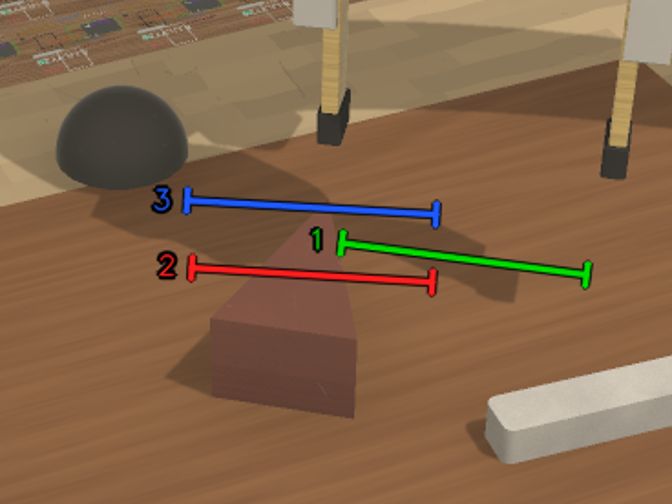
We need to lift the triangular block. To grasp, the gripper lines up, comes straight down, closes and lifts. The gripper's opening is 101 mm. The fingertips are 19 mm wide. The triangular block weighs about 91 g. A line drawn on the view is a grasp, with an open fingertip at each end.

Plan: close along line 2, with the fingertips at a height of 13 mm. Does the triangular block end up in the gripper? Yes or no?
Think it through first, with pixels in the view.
Open fingertips: (191, 267) and (432, 282)
Way in: clear.
The fingers overlap it by 27 mm from their tips.
Width at the pads: 17 mm
Once gripped, the pads press on it about 20° from head-on.
Weight: about 91 g
Center of mass: (298, 322), 40 mm horizontally from the middle of where it's gripped
The pads can hold that.
Answer: Yes
